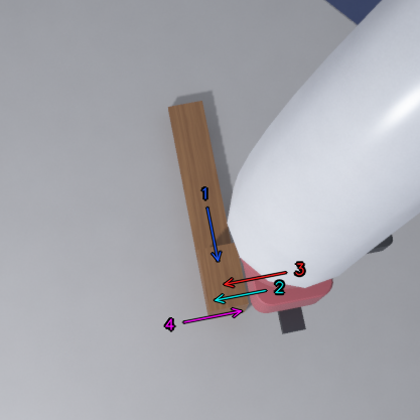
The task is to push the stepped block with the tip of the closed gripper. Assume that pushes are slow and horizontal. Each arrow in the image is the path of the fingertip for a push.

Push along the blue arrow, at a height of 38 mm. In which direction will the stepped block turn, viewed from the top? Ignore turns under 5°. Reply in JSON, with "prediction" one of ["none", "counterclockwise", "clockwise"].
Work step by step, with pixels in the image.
The push goes from (207, 207) to (217, 260).
In the image, it goes mostly down.
The center of mass is at (214, 246).
The push's line passes through the center of mass.
Pushing down, through the center of mass, slides it with almost no turn.
Answer: {"prediction": "none"}
